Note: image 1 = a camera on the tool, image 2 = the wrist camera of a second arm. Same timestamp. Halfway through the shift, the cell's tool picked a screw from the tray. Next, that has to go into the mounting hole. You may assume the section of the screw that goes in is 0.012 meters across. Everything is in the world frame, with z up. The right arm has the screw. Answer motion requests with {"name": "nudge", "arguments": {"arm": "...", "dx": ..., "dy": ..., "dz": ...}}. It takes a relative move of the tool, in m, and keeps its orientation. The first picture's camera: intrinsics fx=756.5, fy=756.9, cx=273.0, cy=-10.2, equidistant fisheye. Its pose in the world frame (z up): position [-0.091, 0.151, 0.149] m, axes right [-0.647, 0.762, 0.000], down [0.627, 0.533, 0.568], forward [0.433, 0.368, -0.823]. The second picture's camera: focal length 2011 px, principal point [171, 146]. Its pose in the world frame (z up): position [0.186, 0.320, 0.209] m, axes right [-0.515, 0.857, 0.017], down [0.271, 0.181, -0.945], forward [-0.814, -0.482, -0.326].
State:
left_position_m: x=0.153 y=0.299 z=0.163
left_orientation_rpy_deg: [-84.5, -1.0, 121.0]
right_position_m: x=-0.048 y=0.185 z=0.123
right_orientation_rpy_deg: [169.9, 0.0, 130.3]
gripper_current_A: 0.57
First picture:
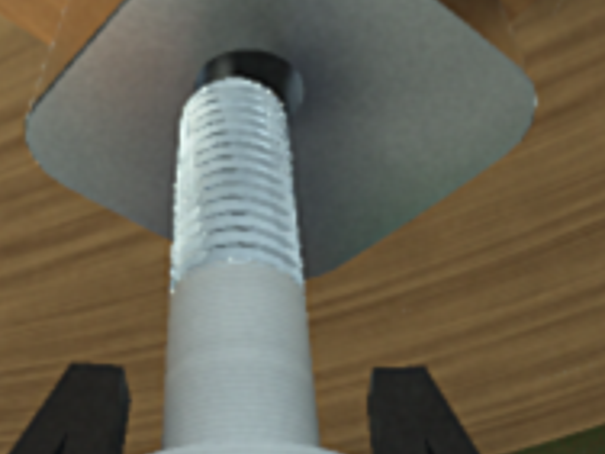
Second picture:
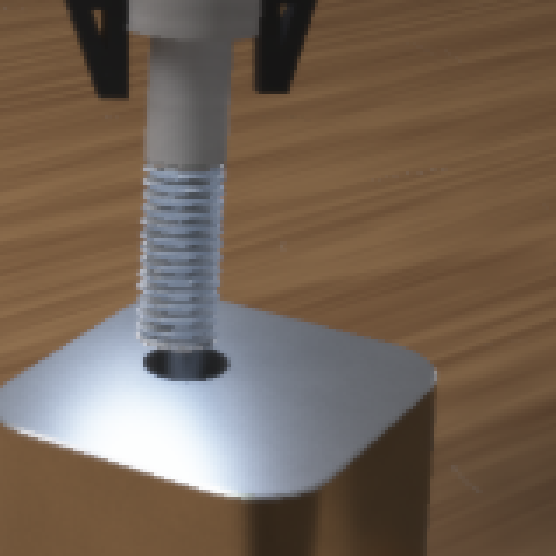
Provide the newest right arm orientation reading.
[169.9, 0.0, 130.3]
